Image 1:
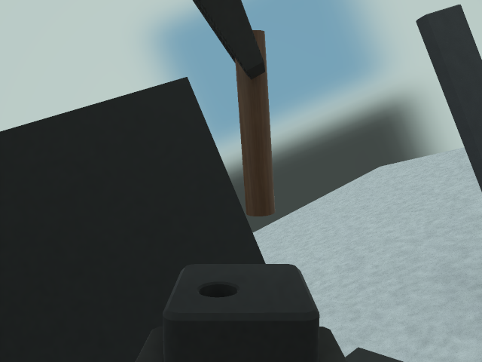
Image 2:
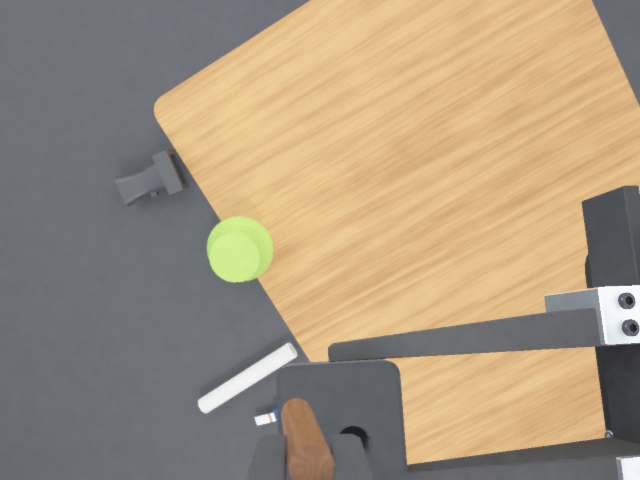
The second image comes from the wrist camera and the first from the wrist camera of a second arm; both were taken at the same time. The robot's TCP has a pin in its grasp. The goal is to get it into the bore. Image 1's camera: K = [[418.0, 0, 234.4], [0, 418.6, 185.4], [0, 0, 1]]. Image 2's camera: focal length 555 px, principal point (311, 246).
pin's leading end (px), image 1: (260, 212)
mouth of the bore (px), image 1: (218, 289)
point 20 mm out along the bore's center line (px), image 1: (217, 199)
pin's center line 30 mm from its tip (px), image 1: (252, 89)
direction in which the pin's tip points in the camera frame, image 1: [0.07, 0.98, 0.19]
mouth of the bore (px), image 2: (353, 443)
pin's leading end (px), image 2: (296, 414)
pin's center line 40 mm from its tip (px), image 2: (310, 463)
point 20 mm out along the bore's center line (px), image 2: (360, 460)
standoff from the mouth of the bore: 14.5 mm
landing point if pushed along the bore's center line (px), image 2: (297, 406)
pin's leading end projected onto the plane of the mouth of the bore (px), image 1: (260, 269)
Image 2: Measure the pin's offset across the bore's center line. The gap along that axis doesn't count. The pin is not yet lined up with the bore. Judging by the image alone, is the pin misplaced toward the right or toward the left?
Toward the left
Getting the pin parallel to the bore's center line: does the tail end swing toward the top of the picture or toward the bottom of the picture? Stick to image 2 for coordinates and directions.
up
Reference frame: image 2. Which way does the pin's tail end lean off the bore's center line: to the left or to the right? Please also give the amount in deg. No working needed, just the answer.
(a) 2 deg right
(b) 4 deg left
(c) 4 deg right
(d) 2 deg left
c
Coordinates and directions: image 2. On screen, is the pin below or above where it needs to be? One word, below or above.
above
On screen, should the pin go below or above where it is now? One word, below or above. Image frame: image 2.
below
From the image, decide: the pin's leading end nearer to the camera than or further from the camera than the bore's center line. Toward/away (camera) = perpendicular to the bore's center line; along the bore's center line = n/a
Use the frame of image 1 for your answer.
further
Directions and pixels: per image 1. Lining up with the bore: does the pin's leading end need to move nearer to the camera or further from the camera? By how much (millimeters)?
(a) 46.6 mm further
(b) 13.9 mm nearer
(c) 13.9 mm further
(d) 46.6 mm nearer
b
